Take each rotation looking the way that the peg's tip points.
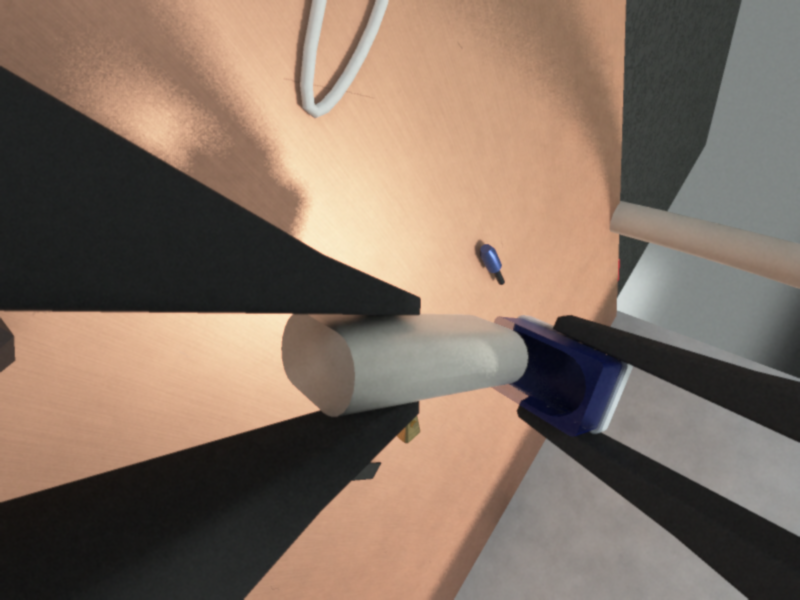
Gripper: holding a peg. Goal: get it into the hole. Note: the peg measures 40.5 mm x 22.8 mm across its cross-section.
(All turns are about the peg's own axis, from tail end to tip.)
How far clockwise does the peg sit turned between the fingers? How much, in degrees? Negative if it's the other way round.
16
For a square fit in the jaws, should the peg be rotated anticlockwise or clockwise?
Anticlockwise
